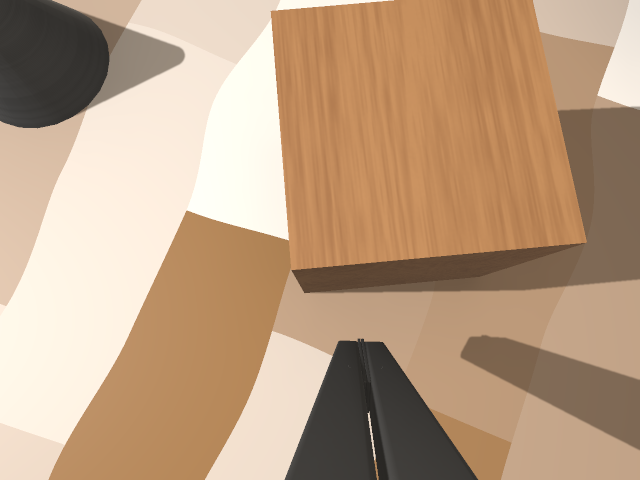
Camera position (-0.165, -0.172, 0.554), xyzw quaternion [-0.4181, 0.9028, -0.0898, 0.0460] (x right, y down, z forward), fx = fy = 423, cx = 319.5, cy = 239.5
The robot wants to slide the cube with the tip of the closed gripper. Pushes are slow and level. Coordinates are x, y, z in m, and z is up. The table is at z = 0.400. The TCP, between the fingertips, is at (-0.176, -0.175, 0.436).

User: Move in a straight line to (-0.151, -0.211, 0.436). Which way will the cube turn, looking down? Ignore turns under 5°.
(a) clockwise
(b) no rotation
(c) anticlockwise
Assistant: b

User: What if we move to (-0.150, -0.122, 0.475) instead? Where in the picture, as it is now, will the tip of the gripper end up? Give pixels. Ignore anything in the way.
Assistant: (52, 447)

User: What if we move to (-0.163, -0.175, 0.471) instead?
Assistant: (330, 308)
